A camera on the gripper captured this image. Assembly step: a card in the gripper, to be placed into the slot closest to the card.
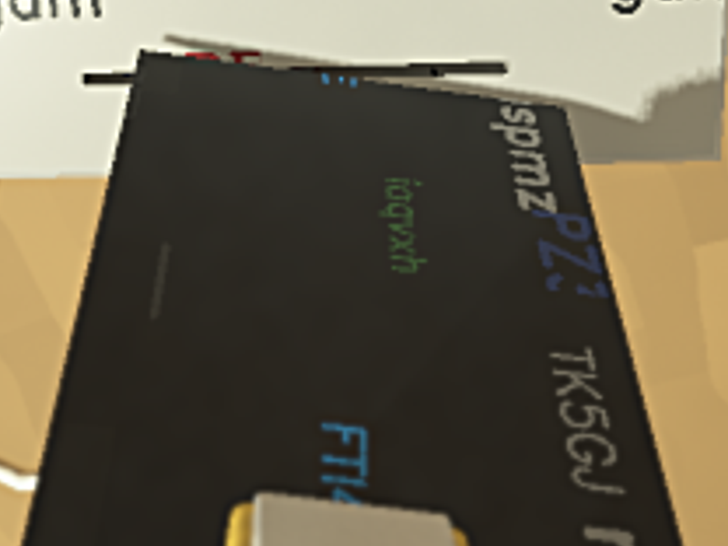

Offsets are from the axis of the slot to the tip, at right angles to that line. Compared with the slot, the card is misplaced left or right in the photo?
Right
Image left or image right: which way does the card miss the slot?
Image right
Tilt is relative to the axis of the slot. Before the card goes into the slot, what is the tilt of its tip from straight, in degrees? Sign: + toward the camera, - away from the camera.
+16.6°
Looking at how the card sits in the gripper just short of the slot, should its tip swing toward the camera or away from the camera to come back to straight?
Its tip should swing 16.6° away from the camera.
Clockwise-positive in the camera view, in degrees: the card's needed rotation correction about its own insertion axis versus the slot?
-11.0°
